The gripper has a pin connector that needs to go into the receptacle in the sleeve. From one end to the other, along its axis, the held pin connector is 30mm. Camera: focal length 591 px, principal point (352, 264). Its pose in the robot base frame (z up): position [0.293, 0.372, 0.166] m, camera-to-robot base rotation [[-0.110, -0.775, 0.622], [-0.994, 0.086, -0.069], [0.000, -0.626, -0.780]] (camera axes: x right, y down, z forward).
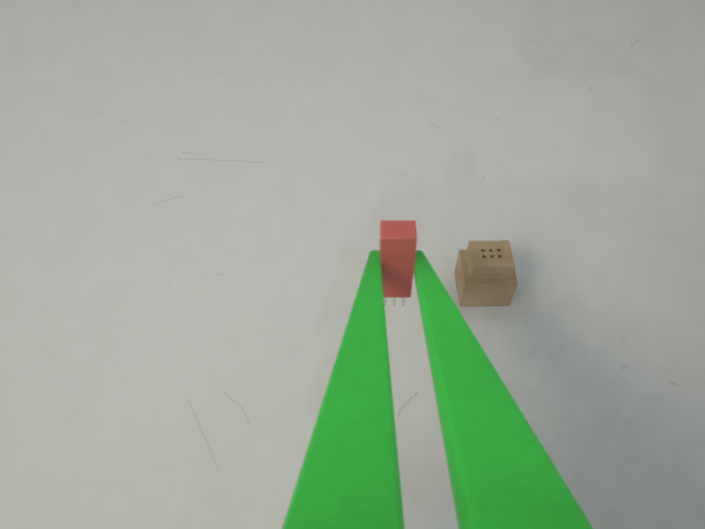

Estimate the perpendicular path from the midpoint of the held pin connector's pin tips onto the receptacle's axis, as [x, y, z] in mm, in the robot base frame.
[22.0, -35.9, 0.0]

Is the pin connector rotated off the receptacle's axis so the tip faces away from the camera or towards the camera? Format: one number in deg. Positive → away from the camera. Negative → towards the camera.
0

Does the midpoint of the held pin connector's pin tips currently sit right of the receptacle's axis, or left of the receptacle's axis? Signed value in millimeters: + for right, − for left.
-25.7

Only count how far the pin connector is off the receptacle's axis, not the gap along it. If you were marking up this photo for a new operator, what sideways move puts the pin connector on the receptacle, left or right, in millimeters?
Right, 25.7 mm

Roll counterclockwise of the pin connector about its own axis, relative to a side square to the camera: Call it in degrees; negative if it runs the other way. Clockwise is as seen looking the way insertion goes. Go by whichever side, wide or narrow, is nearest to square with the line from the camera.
+6

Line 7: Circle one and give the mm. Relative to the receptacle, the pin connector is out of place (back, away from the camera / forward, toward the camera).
Forward, toward the camera, 33.3 mm

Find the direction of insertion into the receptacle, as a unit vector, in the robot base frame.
[0.00, 0.00, -1.00]
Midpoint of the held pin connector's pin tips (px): (393, 301)
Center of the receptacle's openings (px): (491, 253)
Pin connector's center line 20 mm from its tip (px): (396, 255)
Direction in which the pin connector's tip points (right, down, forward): [0.01, 0.63, 0.77]
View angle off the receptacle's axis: 42 deg
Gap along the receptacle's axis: 9.7 mm
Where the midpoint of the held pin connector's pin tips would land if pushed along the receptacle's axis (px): (391, 320)
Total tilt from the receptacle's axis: 1 deg
